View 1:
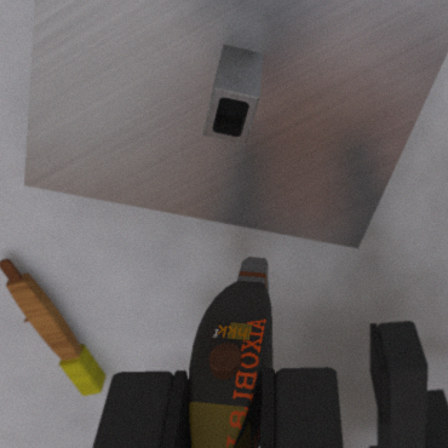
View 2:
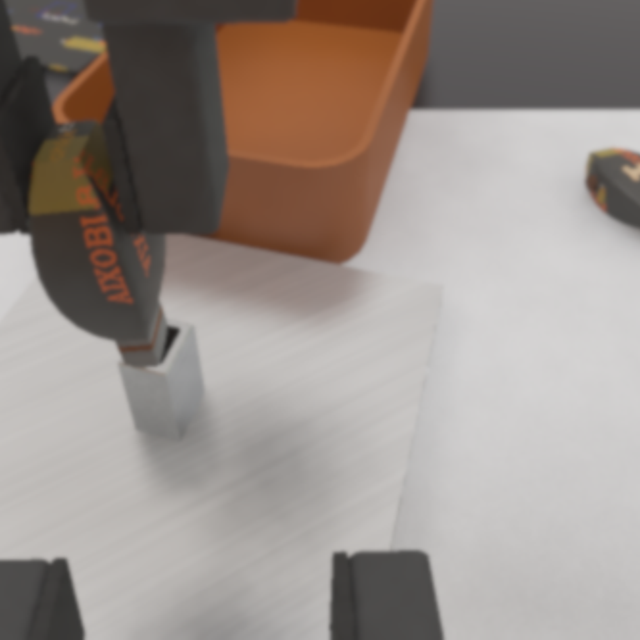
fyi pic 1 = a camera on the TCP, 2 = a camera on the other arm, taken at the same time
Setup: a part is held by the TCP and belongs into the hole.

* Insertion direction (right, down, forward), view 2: [0.02, 0.79, 0.61]
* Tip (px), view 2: (150, 352)
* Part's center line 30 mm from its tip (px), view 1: (228, 401)
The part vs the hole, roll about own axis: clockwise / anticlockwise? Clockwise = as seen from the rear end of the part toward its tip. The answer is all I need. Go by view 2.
Anticlockwise
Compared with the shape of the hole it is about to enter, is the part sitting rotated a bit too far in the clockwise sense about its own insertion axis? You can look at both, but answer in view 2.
No
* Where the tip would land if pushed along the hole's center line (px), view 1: (261, 191)
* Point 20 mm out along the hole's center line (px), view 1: (222, 170)
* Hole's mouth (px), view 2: (156, 342)
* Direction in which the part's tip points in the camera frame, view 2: [0.14, 0.80, 0.58]
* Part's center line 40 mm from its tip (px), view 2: (68, 147)
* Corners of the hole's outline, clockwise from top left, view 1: (220, 96), (249, 103), (239, 137), (212, 131)
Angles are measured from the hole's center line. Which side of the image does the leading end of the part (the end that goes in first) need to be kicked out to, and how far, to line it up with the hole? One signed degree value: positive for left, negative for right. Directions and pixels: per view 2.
6°
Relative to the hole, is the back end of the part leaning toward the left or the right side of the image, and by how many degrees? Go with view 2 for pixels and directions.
Toward the left side, 6 degrees
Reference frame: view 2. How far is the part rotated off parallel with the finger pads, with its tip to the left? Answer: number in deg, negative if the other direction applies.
-7
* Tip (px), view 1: (257, 268)
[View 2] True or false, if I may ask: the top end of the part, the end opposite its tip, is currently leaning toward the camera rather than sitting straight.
False
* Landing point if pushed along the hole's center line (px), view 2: (170, 441)
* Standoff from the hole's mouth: 25.1 mm
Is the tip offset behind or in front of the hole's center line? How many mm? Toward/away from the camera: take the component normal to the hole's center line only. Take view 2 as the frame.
In front, 23.5 mm
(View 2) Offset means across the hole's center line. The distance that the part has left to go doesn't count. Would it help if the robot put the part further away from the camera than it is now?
Yes
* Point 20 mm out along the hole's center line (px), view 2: (141, 274)
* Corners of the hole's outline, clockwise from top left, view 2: (152, 321), (181, 328), (161, 365), (130, 357)
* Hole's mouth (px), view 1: (230, 117)
